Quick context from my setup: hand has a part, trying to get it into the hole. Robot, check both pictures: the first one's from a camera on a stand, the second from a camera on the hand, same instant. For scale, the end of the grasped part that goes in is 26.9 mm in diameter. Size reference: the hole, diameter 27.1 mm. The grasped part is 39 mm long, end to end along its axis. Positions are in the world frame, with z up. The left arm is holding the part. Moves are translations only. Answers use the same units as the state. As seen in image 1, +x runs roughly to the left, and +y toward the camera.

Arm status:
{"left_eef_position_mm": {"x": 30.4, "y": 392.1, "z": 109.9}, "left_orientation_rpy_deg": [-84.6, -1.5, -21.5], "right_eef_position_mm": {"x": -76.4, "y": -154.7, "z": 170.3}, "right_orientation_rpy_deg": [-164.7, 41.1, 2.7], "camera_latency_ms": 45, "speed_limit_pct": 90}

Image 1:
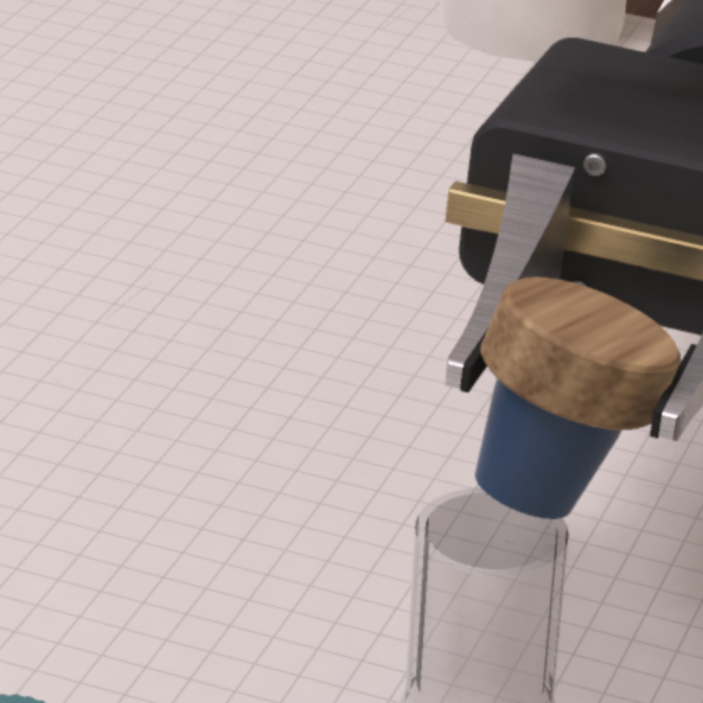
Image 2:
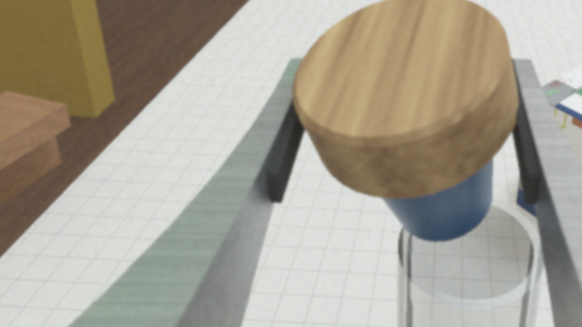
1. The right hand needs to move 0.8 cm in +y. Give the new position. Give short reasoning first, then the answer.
Now at {"x": -76.4, "y": -154.7, "z": 170.3}
Move by {"x": 0.0, "y": 8.0, "z": 0.0}
x: -76.4 + 0.0 = -76.4
y: -154.7 + 8.0 = -146.7
z: 170.3 + 0.0 = 170.3
Answer: {"x": -76.4, "y": -146.7, "z": 170.3}
